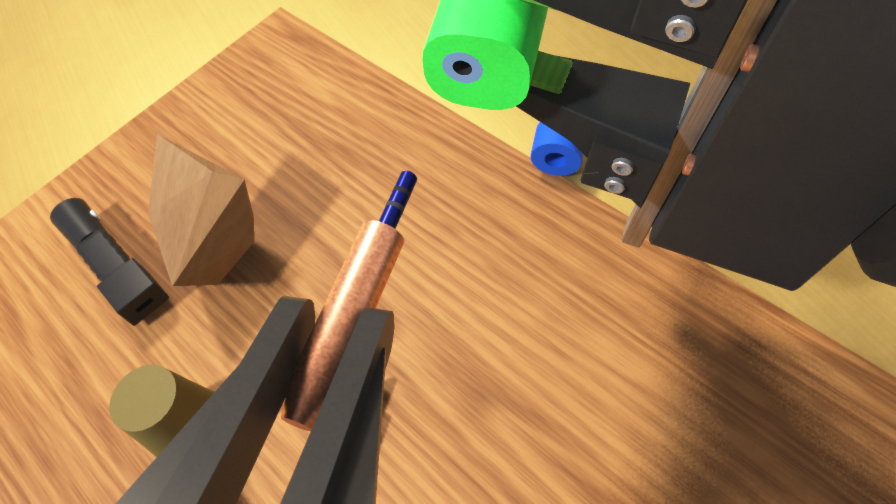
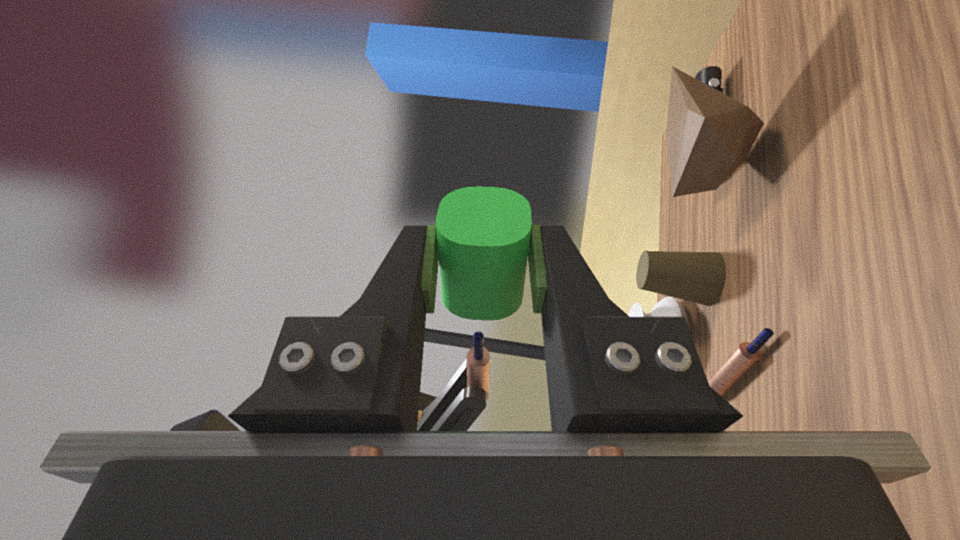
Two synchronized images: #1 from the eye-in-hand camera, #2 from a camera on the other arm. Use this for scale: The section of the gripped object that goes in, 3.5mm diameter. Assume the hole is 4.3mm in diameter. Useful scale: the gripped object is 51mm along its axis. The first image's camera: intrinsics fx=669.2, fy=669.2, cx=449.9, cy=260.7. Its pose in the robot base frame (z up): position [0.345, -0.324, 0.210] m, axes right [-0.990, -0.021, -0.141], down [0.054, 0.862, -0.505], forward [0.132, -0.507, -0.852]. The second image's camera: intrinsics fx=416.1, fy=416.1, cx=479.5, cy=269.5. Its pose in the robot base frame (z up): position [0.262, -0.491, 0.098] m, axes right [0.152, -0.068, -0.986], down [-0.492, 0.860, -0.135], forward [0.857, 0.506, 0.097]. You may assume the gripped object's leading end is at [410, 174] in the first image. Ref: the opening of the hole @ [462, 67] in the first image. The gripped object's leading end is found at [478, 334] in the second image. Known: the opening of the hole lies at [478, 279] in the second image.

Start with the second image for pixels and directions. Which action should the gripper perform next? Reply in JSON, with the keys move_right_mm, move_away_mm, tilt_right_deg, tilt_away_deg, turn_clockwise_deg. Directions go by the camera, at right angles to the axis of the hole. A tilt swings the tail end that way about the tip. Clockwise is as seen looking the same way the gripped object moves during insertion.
{"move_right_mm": -0.2, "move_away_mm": -3.8, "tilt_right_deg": 0, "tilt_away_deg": -6, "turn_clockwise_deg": 0}
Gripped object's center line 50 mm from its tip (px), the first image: [300, 416]
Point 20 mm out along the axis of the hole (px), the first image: [440, 141]
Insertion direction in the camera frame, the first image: [0.23, -0.87, 0.44]
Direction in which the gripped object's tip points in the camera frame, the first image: [0.33, -0.84, 0.43]
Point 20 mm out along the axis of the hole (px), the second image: [477, 326]
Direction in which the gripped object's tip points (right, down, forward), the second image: [0.00, -0.66, -0.75]
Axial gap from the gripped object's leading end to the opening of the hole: 28.8 mm
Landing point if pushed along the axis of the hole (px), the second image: [479, 270]
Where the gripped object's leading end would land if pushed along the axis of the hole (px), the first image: [444, 65]
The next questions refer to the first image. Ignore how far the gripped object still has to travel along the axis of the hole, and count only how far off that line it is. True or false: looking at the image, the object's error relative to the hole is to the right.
False
